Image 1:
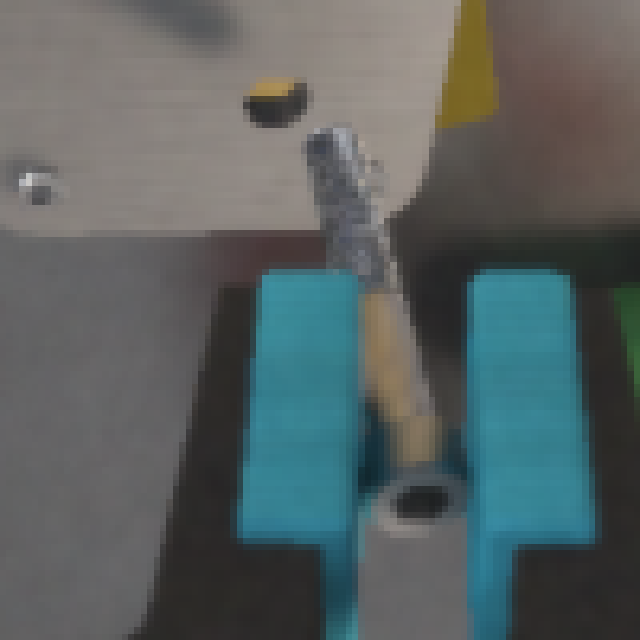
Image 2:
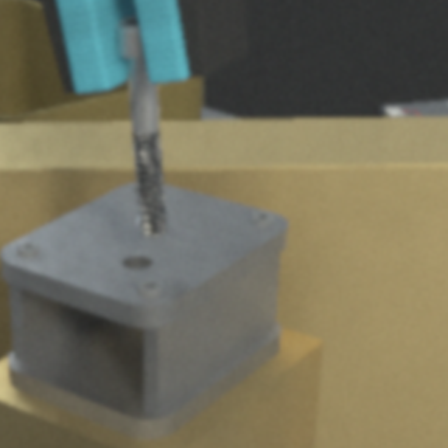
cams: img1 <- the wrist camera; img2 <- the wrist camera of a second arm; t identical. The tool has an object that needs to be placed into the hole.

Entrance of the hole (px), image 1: (277, 102)
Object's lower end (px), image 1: (332, 145)
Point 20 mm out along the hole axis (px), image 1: (326, 255)
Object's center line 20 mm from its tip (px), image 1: (376, 321)
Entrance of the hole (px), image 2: (137, 262)
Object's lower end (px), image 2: (153, 232)
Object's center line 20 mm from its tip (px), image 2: (145, 124)
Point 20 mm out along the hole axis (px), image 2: (137, 157)
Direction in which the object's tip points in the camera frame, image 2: [0.11, 0.83, 0.54]
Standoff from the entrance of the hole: 6.6 mm
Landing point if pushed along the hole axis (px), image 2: (153, 266)
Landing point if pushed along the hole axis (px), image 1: (316, 97)
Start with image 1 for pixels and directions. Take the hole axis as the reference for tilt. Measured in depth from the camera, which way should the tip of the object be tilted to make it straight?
Away from the camera
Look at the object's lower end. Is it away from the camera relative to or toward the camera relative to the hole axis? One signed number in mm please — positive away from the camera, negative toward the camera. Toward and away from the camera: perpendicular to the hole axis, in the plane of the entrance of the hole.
0.8
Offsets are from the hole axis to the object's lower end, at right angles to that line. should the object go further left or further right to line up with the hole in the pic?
further left
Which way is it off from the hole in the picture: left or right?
Right
